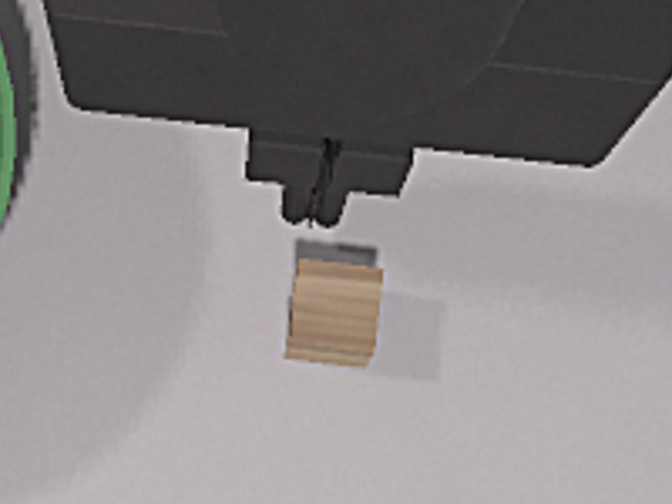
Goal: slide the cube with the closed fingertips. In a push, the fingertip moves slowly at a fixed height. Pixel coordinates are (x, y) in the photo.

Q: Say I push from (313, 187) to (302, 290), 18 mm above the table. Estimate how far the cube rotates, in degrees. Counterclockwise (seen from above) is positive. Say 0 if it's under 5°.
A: 37

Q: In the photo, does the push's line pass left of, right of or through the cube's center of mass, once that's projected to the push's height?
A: Left of it

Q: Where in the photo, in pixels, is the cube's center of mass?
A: (332, 314)

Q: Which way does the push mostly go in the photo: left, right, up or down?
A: down
